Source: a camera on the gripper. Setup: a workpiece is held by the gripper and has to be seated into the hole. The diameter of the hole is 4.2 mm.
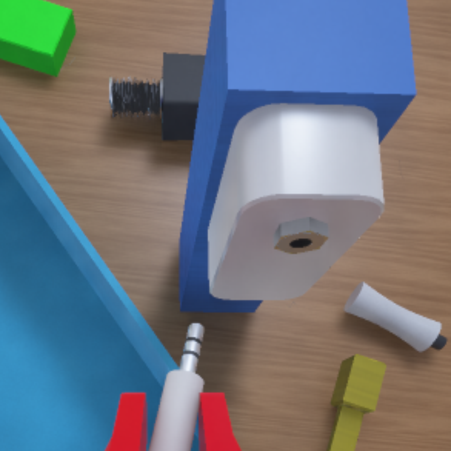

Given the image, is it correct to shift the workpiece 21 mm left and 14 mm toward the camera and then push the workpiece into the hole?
No. That move goes the wrong way. Swing the workpiece's rear end 8.5° right and 22.3° away from the camera, pivoting on its tip. Move the workpiece 21 mm right and 14 mm toward the camera. Then guide it straight in.

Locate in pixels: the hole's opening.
(300,243)

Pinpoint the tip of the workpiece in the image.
(196,326)

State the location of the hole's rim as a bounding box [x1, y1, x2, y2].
[289, 238, 312, 247]

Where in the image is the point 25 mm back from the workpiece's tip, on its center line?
(174,427)

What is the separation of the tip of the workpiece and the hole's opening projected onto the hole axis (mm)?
11 mm

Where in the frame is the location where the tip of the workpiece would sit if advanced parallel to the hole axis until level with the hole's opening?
(196,278)

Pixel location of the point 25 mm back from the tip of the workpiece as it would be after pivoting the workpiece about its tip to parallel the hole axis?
(198,440)
